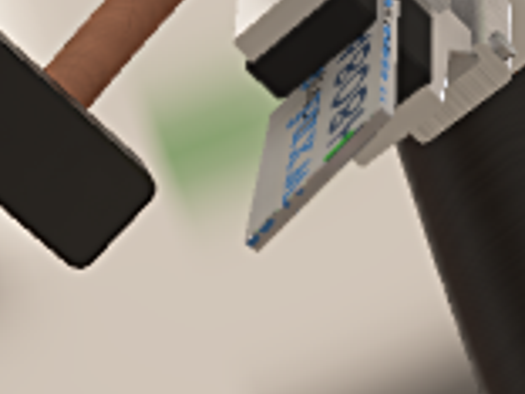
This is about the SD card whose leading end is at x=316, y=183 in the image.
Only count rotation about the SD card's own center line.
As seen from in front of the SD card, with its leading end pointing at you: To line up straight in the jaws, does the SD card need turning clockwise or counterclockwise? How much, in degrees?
Clockwise, 7°

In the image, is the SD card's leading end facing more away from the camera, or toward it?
Toward
